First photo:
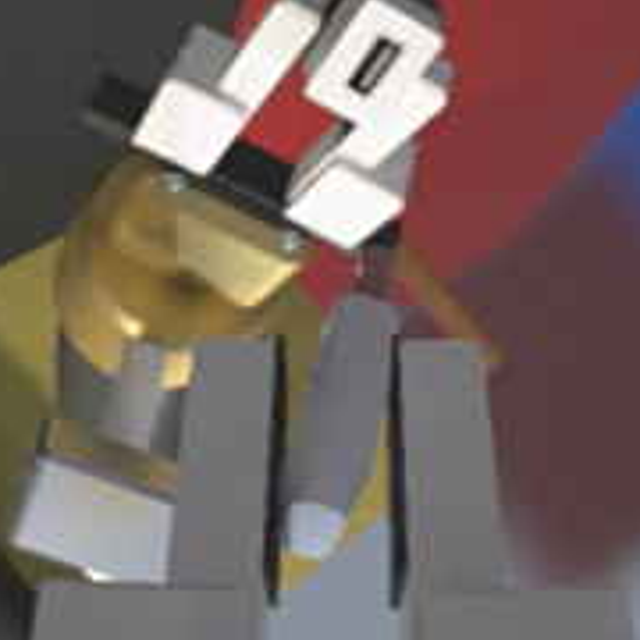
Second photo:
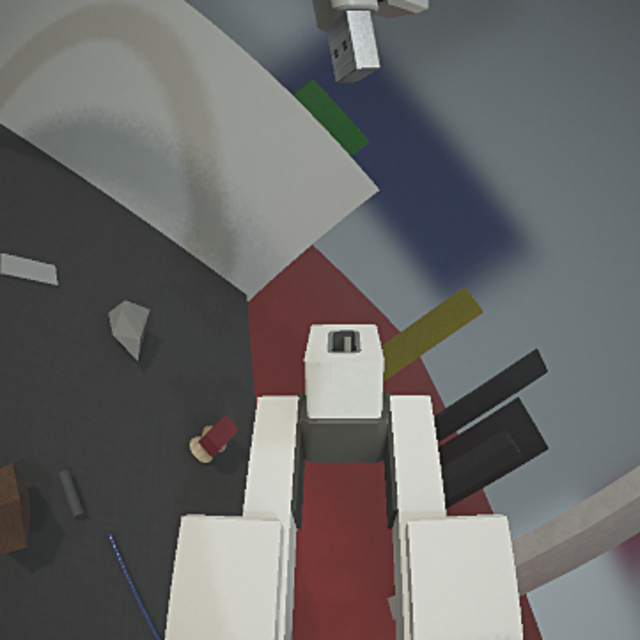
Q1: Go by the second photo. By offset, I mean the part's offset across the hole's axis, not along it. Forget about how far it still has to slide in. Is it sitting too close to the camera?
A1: Yes

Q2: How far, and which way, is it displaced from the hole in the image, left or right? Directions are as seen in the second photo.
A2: 3 mm right

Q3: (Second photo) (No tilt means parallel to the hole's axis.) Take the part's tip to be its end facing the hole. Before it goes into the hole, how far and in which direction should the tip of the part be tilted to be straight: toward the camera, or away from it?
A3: 4° toward the camera

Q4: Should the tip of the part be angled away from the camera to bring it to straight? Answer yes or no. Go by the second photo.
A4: no

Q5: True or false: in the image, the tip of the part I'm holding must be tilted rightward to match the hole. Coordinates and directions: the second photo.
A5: False
